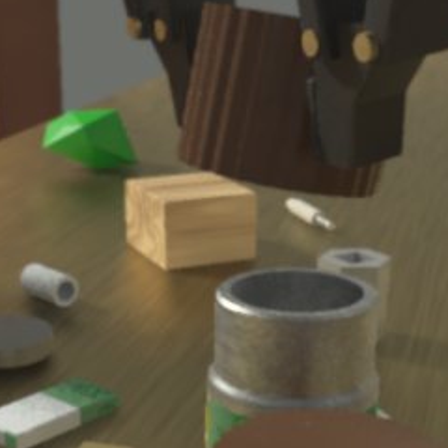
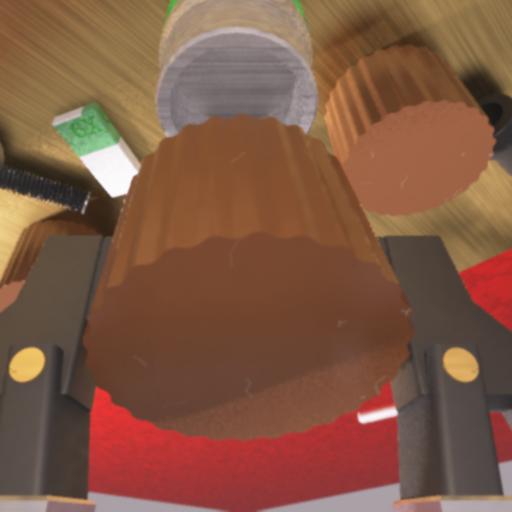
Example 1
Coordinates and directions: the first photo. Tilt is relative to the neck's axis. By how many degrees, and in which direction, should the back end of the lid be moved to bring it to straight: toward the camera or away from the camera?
5°, toward the camera

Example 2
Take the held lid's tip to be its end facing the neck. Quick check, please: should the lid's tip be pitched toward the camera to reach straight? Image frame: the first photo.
No

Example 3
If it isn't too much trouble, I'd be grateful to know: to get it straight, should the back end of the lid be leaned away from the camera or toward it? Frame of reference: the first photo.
Toward

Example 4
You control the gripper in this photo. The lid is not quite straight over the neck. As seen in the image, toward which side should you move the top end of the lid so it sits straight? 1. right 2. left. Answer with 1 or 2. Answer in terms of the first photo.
2

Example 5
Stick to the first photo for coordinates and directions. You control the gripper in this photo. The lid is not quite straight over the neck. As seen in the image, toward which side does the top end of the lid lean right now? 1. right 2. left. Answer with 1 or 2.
1

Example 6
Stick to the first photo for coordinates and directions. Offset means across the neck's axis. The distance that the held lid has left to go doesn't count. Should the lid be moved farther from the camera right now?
Yes

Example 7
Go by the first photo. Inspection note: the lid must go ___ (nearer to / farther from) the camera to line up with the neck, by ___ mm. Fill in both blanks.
Farther from, 4 mm

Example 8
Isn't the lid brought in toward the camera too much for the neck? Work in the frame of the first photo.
Yes

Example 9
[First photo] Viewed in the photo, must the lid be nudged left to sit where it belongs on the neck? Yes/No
No

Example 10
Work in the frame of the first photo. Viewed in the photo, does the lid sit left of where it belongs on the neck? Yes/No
Yes
